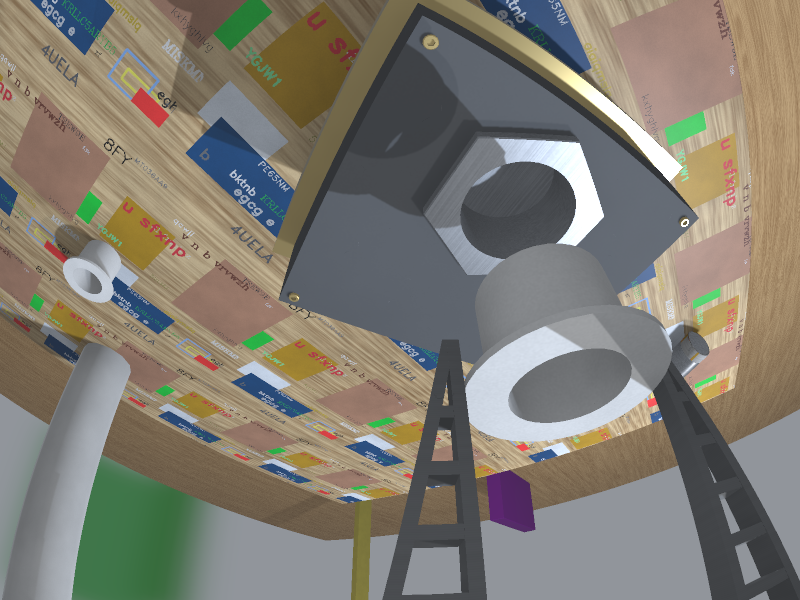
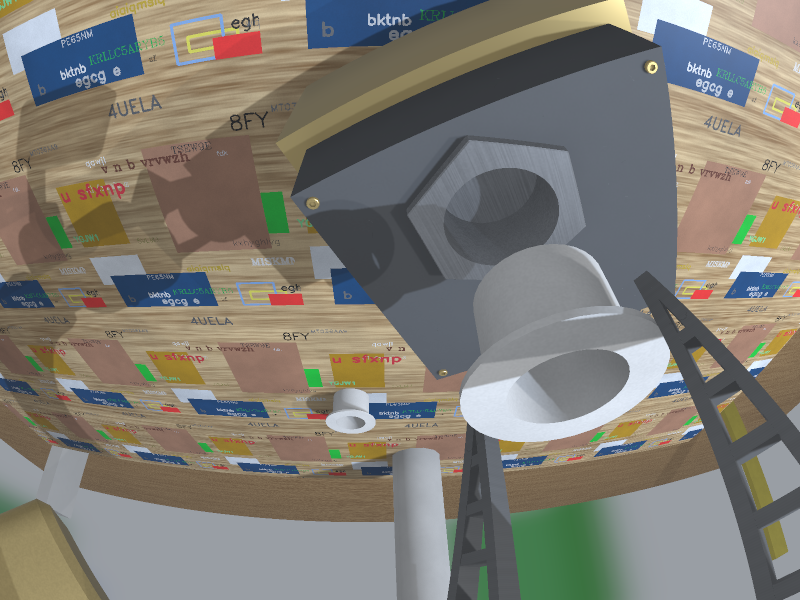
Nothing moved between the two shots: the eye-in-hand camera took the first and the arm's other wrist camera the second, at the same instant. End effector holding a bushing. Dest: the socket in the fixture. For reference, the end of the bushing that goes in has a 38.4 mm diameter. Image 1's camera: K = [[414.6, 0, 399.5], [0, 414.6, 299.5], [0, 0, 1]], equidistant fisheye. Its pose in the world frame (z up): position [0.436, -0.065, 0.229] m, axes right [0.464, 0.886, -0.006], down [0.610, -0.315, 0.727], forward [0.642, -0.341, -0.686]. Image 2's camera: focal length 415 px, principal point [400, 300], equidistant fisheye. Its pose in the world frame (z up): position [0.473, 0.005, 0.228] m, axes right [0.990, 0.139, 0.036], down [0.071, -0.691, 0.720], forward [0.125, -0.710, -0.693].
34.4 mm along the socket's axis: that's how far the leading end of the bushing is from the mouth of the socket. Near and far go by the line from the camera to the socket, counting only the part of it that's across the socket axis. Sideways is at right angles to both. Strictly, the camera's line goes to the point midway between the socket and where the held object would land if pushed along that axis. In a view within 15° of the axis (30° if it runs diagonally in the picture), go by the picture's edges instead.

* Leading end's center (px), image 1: [541, 298]
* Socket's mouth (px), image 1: [519, 214]
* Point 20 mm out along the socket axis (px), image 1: [533, 253]
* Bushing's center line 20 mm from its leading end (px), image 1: [560, 354]
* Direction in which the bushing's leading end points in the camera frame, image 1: [-0.01, -0.69, 0.72]
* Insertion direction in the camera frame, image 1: [0.01, -0.73, 0.69]
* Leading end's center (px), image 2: [540, 299]
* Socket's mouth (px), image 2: [502, 220]
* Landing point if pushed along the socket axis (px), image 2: [512, 226]
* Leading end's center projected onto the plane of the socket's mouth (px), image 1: [517, 225]

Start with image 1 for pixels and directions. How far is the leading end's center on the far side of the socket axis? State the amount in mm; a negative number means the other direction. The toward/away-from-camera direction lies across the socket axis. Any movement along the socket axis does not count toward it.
+4.0

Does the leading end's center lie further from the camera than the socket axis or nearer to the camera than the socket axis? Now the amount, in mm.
Further, 4.0 mm

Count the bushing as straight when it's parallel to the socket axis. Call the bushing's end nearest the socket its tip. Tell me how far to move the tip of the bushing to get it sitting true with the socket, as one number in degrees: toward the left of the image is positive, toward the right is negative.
-2°

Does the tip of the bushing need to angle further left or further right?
Further right

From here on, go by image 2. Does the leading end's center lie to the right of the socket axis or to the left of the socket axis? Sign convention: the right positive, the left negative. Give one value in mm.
+2.2

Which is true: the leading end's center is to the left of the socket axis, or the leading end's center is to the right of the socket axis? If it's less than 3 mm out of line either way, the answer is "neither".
neither

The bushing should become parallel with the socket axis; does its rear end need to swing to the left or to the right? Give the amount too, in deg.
Right, 1°
